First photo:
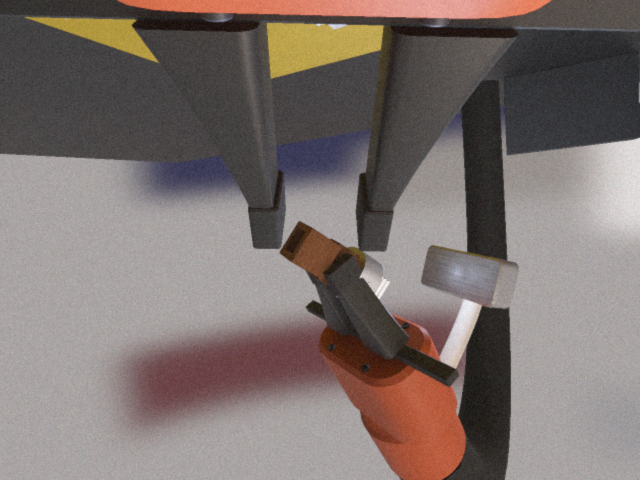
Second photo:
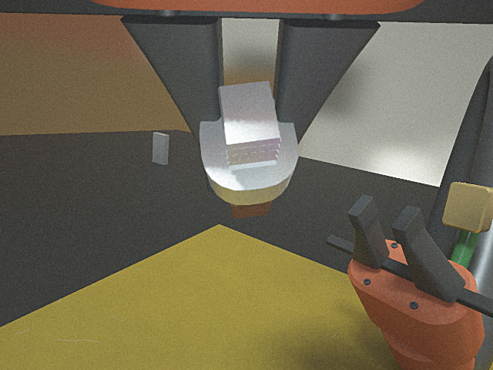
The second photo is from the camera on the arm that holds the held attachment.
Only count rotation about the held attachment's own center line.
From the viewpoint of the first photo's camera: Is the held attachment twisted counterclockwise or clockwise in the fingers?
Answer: Clockwise
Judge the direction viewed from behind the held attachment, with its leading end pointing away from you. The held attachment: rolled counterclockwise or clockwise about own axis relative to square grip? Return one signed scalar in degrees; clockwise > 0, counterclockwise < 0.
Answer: -9
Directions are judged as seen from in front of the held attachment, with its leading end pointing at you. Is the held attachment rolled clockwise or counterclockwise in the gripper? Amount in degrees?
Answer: Clockwise, 9°
